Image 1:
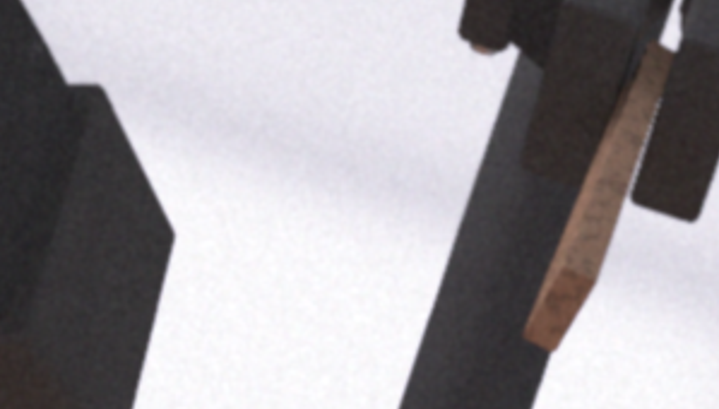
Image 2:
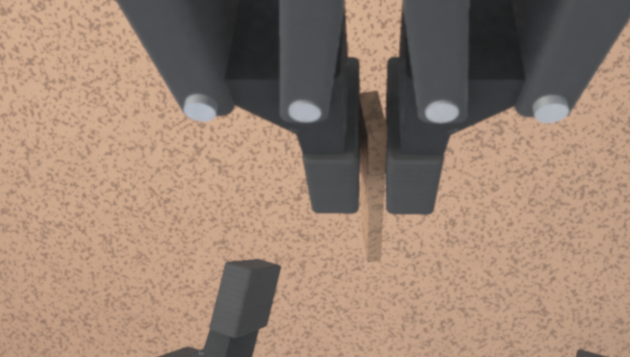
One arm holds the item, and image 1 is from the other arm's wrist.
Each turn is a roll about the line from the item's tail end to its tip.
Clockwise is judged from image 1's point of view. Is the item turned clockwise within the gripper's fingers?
yes
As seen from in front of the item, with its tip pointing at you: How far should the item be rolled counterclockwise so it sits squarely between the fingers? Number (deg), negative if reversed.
+10.9
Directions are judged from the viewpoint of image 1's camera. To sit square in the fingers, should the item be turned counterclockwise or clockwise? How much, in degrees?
counterclockwise, 10.9°
